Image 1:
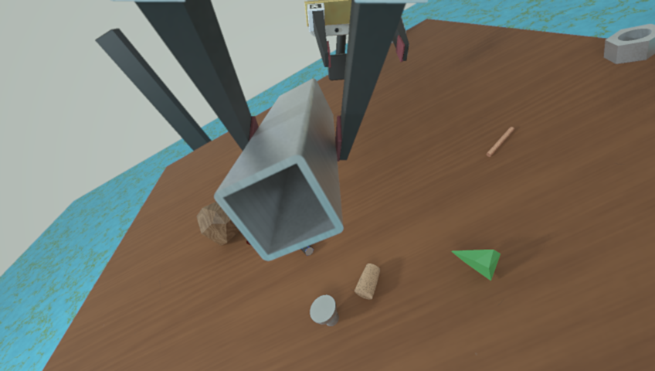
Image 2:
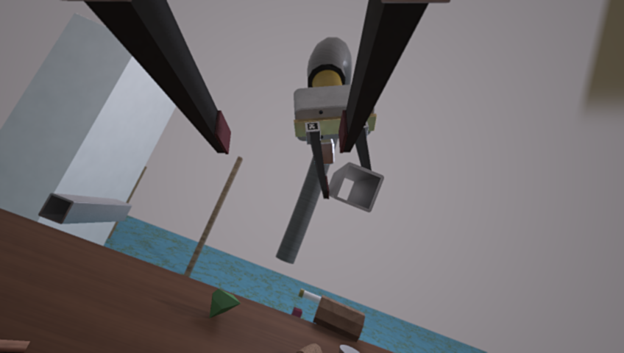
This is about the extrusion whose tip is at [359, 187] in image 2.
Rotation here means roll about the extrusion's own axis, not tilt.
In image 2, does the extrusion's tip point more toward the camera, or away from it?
toward
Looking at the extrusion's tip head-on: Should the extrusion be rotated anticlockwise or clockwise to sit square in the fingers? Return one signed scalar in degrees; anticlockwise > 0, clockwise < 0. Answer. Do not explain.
27
